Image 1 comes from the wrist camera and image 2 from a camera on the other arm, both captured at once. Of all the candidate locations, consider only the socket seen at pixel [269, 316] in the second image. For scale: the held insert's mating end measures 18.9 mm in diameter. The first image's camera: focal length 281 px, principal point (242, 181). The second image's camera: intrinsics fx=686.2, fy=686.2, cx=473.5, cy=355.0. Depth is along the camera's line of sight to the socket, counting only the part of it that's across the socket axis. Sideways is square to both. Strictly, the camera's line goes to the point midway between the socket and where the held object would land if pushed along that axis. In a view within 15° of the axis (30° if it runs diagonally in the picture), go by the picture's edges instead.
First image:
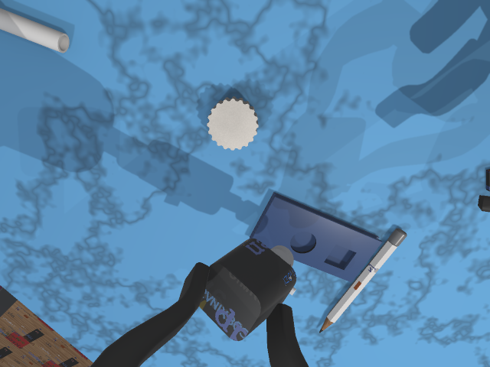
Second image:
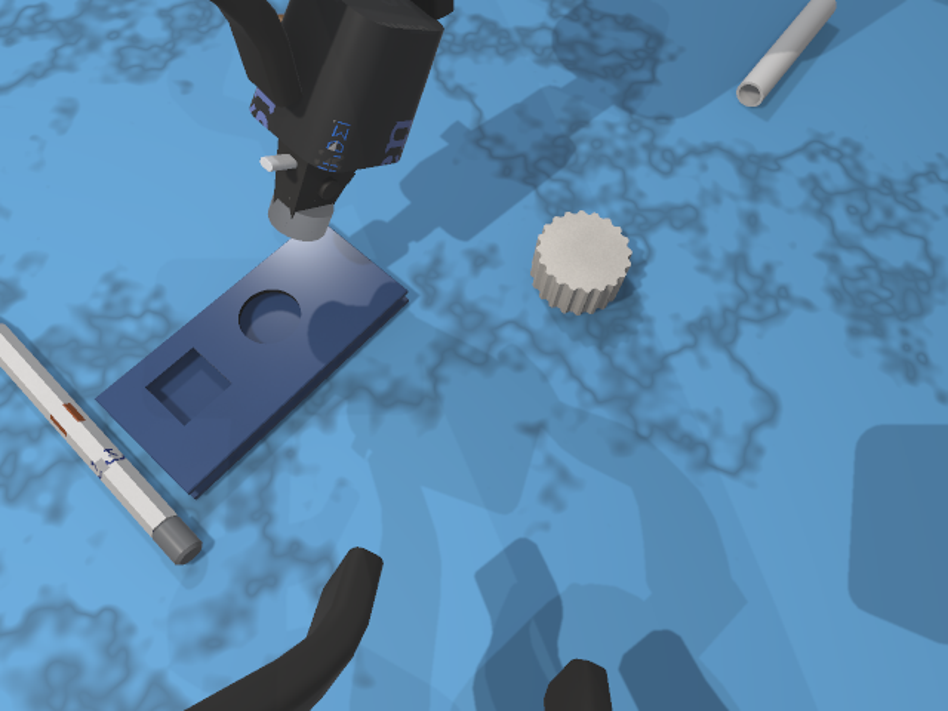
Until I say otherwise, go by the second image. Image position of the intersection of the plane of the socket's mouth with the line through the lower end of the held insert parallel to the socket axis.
(311, 271)

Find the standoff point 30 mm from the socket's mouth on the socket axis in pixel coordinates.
(248, 270)

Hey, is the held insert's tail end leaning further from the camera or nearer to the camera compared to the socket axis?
Further

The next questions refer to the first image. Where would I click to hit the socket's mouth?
(303, 242)

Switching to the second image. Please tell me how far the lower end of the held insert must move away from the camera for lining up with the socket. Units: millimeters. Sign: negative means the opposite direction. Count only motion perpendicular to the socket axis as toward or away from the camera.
-11.8

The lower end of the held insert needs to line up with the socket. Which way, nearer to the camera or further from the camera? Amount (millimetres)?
11.8 mm nearer

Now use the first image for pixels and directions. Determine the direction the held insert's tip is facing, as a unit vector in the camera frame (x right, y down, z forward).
[0.50, -0.07, 0.86]

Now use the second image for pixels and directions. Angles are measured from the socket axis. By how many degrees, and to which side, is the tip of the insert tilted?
31.1° to the left

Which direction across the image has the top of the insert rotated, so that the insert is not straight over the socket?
Right

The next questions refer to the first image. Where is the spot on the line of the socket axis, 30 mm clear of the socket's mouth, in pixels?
(310, 266)

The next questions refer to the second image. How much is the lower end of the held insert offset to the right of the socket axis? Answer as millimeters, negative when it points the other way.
19.0

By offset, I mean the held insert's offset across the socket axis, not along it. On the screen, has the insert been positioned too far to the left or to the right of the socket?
It has been positioned too far to the right.

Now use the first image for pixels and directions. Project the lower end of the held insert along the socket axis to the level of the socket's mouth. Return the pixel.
(277, 235)

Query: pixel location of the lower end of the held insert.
(281, 257)

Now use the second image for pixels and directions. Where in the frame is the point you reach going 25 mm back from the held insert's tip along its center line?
(320, 157)

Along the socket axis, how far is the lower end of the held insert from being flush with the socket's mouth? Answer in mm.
29.4 mm

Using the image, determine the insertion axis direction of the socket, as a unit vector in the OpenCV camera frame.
[-0.05, 0.41, 0.91]

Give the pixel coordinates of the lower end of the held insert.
(296, 223)

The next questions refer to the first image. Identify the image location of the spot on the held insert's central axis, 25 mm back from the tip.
(267, 269)
